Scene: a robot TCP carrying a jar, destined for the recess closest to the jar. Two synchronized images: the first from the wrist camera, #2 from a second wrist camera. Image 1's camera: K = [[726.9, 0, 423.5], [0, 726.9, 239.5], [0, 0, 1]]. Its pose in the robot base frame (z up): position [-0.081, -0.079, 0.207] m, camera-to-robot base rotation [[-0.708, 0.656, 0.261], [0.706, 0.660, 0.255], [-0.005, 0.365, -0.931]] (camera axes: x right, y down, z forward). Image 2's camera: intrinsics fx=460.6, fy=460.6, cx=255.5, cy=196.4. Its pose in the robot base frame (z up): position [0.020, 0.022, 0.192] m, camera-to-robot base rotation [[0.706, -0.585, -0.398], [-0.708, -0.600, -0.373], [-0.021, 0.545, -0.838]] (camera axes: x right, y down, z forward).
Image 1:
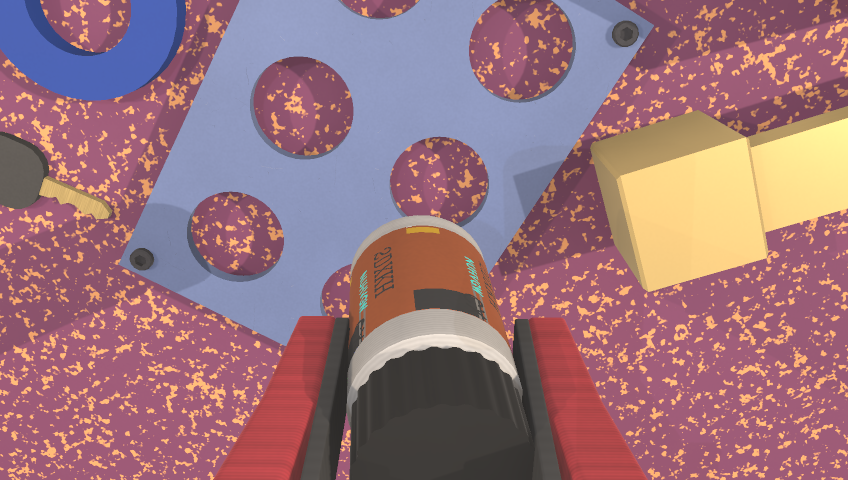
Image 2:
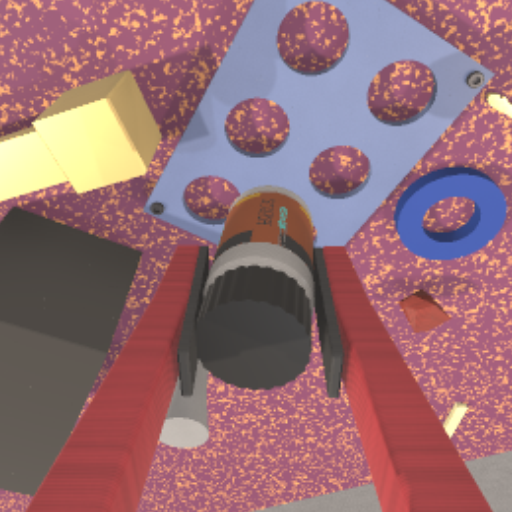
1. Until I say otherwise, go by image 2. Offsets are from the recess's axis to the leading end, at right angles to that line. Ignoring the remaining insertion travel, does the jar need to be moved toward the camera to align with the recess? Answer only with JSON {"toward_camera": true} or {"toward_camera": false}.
{"toward_camera": true}

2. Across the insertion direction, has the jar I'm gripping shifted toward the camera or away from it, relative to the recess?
It has shifted away from the camera.

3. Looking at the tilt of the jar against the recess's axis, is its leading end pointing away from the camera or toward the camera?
Away

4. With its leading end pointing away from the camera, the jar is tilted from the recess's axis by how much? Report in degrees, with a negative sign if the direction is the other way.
7

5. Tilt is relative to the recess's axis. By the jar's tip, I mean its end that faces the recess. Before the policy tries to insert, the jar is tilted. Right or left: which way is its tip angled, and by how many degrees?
Right, 5 degrees

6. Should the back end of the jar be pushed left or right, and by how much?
Right, 5°

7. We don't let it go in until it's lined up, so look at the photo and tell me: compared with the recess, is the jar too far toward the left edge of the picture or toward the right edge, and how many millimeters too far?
Toward the right edge, 5.3 mm

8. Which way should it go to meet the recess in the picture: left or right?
Left
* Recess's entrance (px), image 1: [439, 185]
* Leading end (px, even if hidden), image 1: [417, 270]
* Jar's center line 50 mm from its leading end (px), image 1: [441, 454]
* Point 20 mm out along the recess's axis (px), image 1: [440, 208]
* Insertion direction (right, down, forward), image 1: [0.00, -0.36, 0.93]
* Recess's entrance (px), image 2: [257, 129]
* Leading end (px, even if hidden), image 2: [270, 220]
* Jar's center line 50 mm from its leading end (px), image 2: [253, 333]
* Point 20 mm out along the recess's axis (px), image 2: [256, 150]
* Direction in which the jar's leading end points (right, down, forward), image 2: [0.10, -0.44, 0.89]
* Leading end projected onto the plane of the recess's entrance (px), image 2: [269, 133]
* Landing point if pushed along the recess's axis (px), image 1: [420, 178]

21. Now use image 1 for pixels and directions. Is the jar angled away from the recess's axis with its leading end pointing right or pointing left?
Left

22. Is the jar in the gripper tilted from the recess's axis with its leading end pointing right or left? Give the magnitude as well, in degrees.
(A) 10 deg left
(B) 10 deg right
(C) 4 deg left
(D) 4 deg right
C
